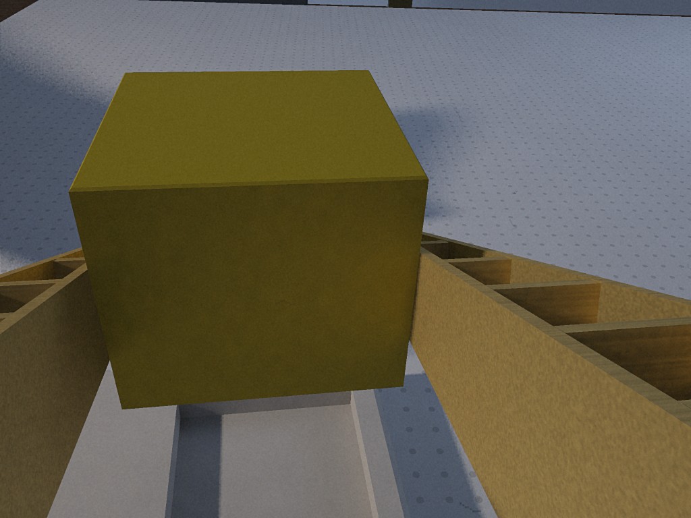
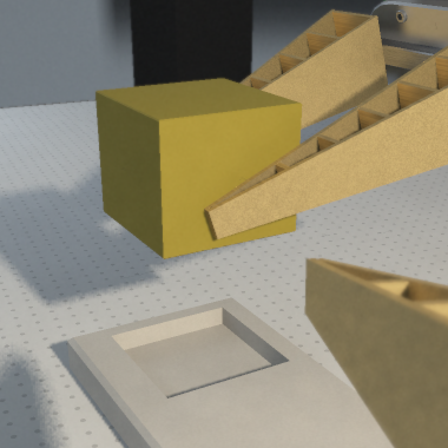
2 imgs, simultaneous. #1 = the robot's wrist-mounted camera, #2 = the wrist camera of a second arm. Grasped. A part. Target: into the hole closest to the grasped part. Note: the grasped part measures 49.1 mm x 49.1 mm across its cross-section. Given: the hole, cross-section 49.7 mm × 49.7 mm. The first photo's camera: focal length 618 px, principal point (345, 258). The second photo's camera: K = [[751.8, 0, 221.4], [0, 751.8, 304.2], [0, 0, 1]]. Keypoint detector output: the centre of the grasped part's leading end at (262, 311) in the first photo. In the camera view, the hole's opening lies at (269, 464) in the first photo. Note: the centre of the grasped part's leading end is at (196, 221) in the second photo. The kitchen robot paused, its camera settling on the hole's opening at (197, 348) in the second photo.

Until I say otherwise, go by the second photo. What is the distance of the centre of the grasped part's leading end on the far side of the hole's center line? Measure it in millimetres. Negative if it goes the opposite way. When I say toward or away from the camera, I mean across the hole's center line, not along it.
0.2

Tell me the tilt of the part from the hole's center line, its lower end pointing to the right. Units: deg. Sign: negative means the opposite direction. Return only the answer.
0

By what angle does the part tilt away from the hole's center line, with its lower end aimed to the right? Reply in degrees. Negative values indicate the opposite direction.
0
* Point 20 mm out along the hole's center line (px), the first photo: (266, 410)
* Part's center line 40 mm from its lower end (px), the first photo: (253, 130)
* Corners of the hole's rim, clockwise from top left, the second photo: (111, 335), (222, 307), (290, 360), (167, 398)
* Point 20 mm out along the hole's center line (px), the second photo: (197, 300)
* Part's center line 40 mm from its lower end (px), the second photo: (195, 104)
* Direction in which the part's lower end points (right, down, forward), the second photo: [0.00, 0.89, 0.45]
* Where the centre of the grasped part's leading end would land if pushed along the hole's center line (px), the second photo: (198, 347)
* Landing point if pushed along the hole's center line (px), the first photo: (270, 465)

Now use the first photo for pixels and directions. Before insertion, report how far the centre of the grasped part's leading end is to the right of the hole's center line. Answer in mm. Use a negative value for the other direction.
0.1

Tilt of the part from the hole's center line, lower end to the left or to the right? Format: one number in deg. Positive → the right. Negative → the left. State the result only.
0
